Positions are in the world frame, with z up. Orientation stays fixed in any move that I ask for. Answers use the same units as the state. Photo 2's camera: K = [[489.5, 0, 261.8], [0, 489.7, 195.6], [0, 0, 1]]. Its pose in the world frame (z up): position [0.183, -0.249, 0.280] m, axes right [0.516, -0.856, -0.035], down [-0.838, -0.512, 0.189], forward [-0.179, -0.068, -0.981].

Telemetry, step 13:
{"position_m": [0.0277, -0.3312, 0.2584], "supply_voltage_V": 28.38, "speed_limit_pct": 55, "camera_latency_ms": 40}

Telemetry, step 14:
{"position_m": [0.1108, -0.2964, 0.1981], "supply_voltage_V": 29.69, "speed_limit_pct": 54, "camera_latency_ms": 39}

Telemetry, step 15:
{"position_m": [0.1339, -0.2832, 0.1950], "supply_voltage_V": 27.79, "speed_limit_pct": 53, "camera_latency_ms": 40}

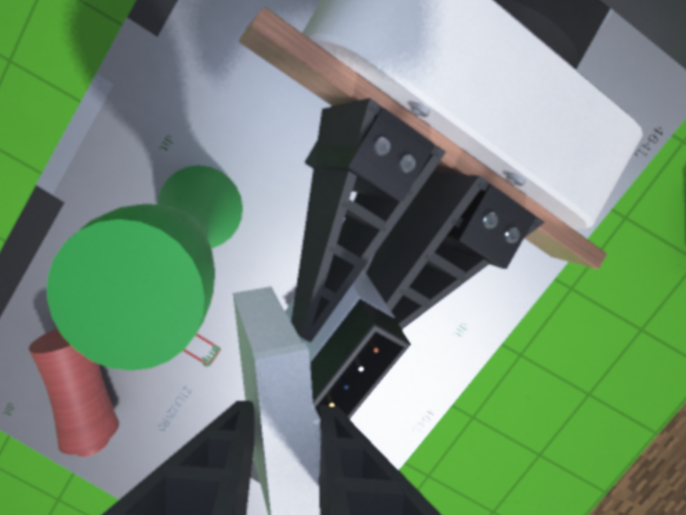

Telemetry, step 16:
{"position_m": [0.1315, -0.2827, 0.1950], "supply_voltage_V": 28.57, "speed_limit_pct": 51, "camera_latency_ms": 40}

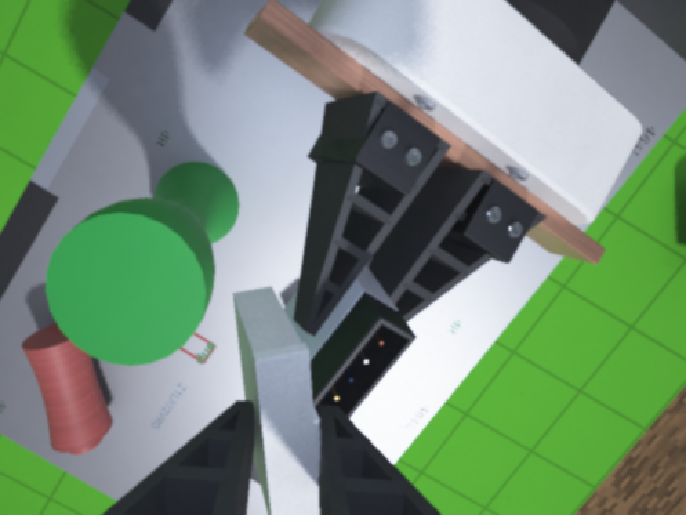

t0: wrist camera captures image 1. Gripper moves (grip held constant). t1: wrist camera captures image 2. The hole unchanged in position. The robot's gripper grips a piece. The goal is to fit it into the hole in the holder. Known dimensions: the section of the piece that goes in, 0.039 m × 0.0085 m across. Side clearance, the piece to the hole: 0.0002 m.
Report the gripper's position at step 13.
[0.0277, -0.3312, 0.2584]
